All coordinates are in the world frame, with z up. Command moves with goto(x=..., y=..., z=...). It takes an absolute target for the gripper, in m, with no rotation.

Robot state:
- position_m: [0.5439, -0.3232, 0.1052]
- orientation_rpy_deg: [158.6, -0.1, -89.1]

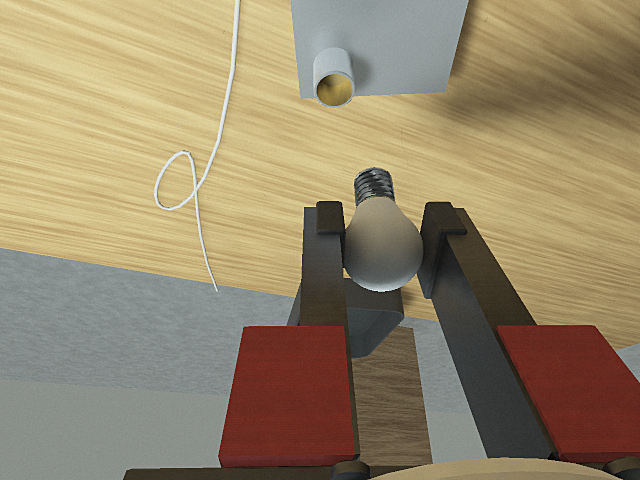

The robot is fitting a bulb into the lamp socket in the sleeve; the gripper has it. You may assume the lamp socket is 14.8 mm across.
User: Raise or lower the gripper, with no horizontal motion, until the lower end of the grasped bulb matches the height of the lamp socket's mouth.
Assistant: goto(x=0.5439, y=-0.3232, z=0.0628)
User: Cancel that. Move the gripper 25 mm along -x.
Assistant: goto(x=0.5189, y=-0.3232, z=0.1052)
